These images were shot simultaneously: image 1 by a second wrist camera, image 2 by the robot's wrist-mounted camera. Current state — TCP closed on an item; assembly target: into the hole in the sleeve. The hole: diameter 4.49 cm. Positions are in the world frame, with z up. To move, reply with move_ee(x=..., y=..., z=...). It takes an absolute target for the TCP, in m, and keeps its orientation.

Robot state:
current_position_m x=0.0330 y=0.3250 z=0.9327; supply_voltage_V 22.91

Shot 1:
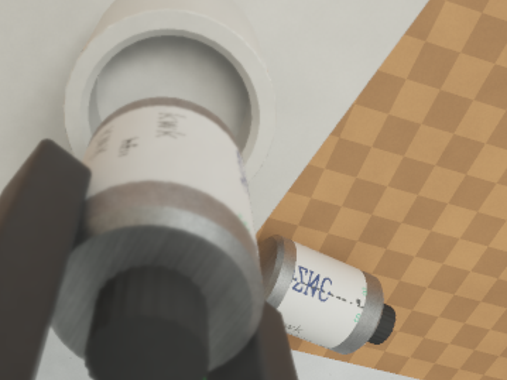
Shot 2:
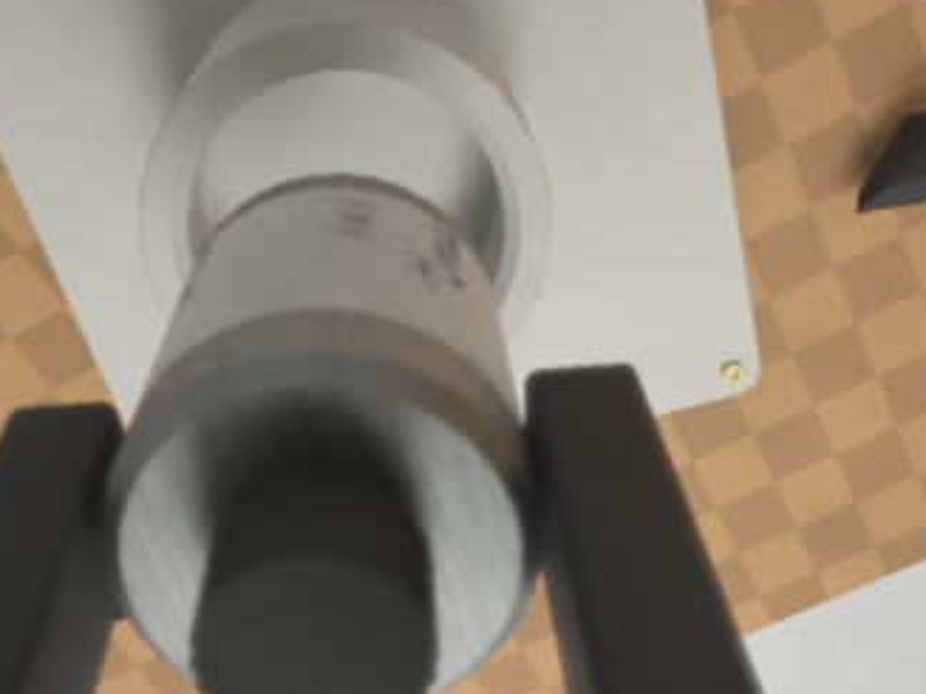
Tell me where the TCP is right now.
x=0.0330 y=0.3250 z=0.9327
